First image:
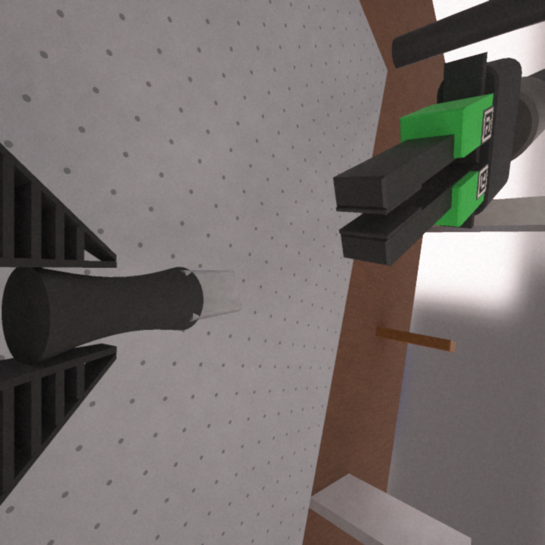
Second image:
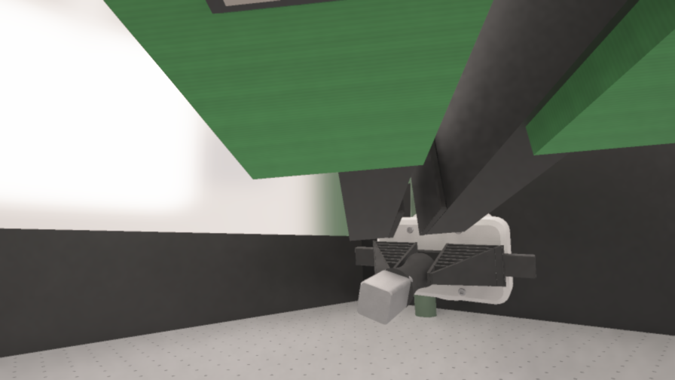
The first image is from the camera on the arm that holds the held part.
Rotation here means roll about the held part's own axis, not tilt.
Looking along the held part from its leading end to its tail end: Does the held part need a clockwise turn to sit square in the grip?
no
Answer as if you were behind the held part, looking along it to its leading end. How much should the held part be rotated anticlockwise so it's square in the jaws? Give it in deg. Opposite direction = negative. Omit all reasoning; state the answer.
-14
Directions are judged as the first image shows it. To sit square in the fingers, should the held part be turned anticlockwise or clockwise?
clockwise
